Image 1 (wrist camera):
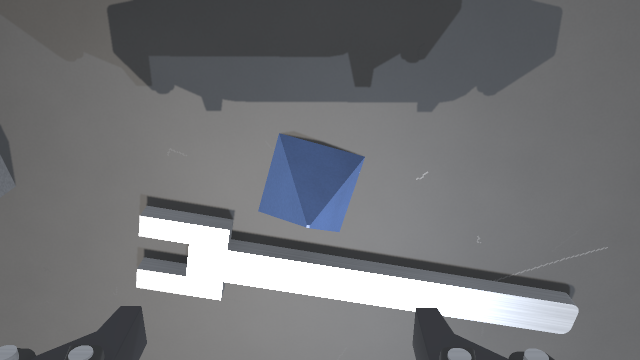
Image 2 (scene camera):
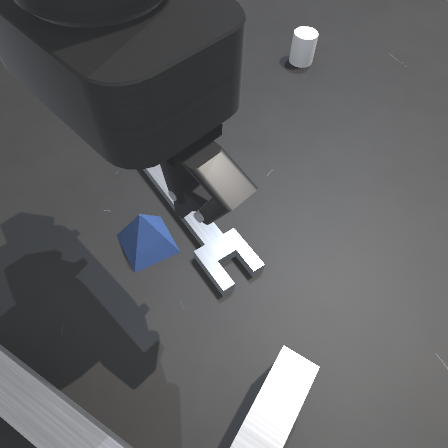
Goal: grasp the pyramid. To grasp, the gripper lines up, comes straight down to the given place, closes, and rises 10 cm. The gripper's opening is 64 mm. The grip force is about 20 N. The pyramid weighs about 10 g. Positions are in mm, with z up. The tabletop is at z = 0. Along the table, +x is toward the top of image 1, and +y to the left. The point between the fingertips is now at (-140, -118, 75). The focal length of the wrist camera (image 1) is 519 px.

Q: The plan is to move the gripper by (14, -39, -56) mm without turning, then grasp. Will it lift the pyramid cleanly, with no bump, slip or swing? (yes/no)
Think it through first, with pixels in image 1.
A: Open fingertips: (313, 179) and (509, 181)
Their height above the table: 19 mm
Way in: a finger hits the pyramid at (300, 202).
Answer: no

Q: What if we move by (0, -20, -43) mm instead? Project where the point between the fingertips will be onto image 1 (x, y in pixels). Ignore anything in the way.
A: (354, 237)

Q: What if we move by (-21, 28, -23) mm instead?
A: (193, 333)

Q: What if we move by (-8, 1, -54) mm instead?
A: (289, 242)

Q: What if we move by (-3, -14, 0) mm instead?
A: (338, 337)

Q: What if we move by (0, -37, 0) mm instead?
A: (436, 326)

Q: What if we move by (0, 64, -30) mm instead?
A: (66, 259)
